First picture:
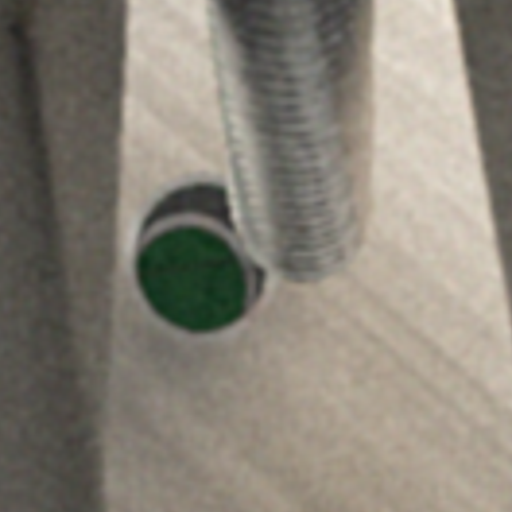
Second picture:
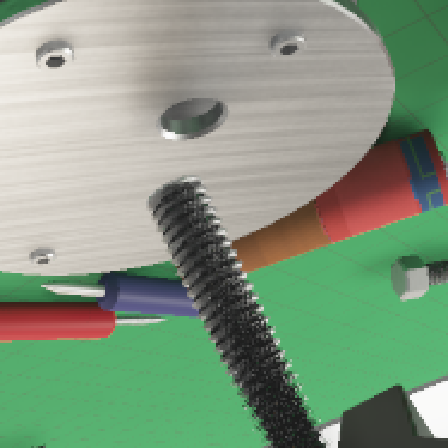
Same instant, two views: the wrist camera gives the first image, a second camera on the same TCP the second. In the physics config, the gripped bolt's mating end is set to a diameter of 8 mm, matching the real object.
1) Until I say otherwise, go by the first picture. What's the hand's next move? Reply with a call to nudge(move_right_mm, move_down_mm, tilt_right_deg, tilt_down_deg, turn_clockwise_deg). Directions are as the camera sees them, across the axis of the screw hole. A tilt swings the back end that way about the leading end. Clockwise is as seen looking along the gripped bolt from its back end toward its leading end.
nudge(-5.2, 1.4, 7, 12, 0)
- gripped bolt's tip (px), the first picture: (303, 212)
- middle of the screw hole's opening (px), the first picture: (203, 255)
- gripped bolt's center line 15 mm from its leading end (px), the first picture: (296, 101)
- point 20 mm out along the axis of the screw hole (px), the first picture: (226, 203)
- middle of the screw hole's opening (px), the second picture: (192, 119)
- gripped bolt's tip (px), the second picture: (173, 190)
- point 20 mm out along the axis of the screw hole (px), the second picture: (227, 261)
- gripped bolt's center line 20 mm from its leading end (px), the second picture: (241, 333)
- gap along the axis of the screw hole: 7.5 mm
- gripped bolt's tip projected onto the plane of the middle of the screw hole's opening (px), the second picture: (162, 140)
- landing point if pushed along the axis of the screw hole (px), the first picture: (290, 230)

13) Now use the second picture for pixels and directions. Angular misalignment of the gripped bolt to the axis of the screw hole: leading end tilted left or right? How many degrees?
left, 11°

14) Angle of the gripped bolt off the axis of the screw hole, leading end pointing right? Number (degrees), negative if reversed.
-11
